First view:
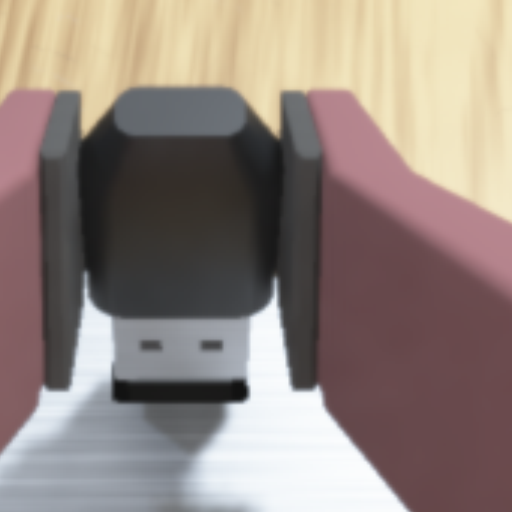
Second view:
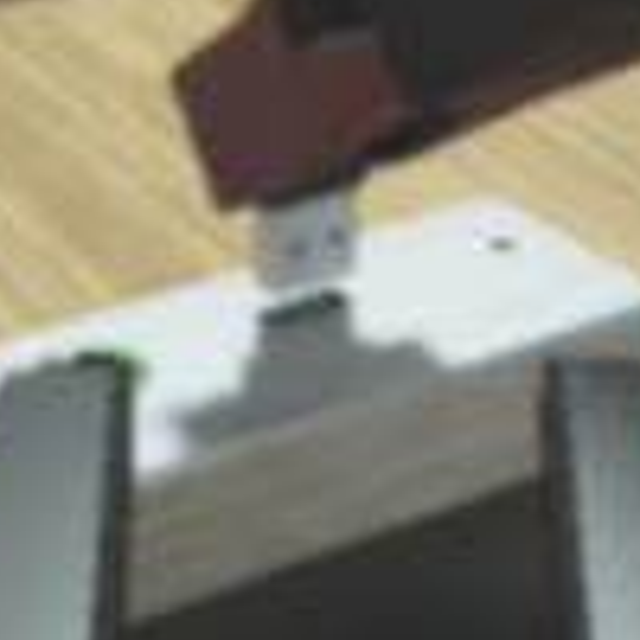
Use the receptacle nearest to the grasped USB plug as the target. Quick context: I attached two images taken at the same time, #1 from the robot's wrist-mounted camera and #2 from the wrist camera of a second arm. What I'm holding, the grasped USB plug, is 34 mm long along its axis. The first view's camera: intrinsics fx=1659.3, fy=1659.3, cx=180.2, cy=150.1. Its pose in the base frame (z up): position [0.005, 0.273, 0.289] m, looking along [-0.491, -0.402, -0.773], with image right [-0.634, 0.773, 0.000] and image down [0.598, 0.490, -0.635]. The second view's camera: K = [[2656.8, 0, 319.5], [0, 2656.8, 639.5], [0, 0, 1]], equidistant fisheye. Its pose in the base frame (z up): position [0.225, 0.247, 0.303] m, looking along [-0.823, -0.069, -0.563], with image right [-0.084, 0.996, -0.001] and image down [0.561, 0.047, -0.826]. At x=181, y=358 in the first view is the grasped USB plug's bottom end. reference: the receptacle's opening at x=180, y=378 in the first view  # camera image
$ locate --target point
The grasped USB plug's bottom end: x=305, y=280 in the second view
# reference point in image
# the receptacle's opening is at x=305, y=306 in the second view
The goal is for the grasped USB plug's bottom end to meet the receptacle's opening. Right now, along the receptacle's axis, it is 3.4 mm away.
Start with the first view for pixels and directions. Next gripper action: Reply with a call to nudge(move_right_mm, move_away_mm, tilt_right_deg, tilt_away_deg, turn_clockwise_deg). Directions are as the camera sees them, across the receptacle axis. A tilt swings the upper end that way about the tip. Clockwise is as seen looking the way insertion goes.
nudge(-0.1, 0.0, 0, 0, 0)

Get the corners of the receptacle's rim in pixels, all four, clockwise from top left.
x=112, y=354, x=248, y=354, x=249, y=402, x=110, y=402

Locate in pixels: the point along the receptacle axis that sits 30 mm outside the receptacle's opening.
x=180, y=175

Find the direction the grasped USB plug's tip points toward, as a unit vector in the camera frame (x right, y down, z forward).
[0.00, 0.63, 0.77]

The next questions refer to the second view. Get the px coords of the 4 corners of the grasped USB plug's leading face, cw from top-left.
x=253, y=286, x=336, y=260, x=357, y=274, x=274, y=300

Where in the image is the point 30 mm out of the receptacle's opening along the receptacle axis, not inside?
x=304, y=74

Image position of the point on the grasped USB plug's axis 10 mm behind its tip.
x=305, y=204

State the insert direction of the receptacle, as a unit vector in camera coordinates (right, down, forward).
[0.00, 0.83, 0.56]

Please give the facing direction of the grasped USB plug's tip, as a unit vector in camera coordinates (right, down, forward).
[0.00, 0.82, 0.57]

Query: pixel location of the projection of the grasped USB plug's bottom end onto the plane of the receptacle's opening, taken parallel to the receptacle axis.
x=305, y=306

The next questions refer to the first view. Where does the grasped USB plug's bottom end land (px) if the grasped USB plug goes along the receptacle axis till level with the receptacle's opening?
x=181, y=378

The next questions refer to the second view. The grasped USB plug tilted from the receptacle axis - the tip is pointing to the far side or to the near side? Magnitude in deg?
far side, 0.2 degrees

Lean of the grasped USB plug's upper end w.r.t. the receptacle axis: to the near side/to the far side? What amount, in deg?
near side, 0.2 degrees

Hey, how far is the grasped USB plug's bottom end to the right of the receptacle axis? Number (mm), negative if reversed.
0
